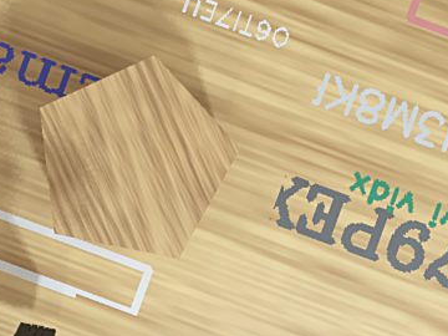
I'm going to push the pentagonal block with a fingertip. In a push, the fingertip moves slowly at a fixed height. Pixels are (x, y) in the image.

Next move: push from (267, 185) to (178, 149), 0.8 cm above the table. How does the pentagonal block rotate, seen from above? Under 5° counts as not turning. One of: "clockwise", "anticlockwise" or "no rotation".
anticlockwise
